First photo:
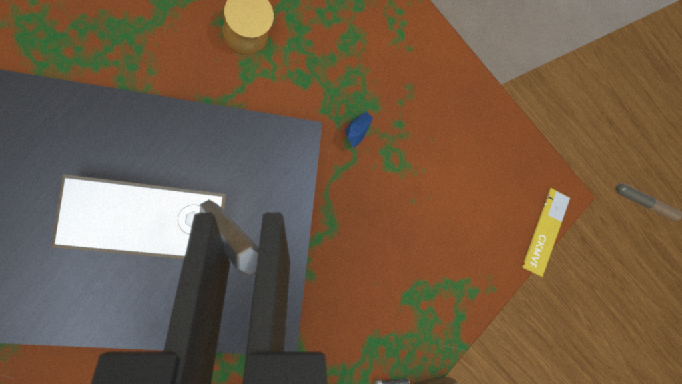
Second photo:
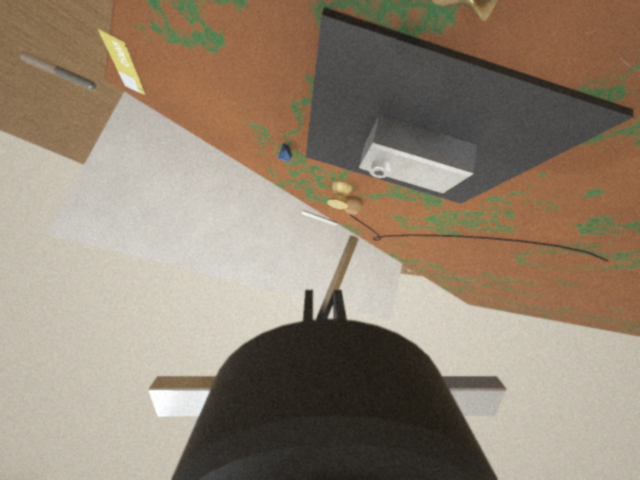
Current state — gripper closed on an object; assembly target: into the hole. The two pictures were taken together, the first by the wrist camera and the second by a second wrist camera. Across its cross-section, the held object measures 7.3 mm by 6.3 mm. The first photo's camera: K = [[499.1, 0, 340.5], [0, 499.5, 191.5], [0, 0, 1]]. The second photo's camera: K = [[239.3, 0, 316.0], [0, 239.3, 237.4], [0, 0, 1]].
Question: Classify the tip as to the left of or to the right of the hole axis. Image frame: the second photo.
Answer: left

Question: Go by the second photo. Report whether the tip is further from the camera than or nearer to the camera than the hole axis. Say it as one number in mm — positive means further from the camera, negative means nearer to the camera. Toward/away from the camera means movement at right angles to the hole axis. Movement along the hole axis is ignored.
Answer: +3

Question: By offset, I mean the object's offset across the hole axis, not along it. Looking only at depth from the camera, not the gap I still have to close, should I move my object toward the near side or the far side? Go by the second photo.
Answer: Toward the near side.

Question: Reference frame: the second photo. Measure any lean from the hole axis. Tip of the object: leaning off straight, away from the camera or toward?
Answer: Away

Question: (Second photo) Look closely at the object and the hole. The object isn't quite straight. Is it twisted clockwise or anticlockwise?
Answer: anticlockwise

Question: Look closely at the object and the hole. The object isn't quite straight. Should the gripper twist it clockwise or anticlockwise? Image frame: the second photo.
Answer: clockwise

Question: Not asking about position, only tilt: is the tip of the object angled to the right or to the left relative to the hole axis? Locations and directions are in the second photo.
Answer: right

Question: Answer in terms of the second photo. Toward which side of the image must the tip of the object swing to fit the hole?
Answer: Left
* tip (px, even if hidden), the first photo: [208, 209]
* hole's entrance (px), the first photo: [193, 219]
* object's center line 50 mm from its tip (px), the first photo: [238, 246]
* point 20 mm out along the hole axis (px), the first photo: [192, 219]
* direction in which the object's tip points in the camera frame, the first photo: [-0.39, -0.16, 0.90]
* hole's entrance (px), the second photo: [378, 173]
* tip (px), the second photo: [354, 237]
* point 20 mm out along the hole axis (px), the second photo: [373, 198]
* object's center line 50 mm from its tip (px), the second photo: [326, 307]
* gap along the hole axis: 50 mm
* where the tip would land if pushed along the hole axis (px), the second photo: [369, 173]
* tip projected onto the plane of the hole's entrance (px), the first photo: [208, 212]

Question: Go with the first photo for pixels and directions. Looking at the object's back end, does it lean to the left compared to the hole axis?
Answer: no

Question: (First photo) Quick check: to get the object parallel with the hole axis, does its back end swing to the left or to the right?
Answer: left

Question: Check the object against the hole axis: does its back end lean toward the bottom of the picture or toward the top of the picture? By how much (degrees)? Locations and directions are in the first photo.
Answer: down, 12.6 degrees

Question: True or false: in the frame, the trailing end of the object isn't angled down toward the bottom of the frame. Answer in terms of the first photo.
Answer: False
